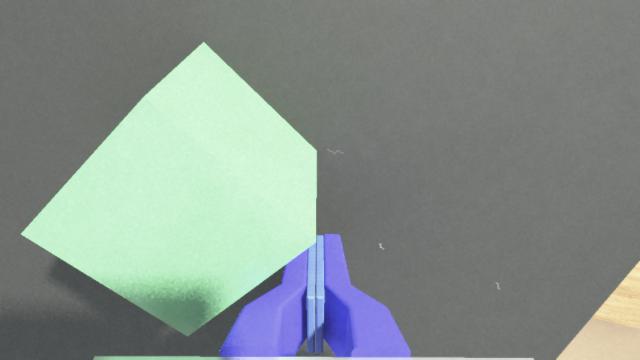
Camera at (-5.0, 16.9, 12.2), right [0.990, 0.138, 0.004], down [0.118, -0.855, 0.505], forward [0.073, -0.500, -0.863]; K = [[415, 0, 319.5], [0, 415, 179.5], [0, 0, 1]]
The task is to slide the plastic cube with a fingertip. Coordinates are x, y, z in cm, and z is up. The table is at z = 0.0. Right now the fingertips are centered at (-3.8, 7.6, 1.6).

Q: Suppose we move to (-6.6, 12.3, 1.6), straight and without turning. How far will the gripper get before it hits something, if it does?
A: About 0.4 cm

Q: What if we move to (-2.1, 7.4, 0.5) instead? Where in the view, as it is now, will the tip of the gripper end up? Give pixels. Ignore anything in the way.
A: (362, 249)
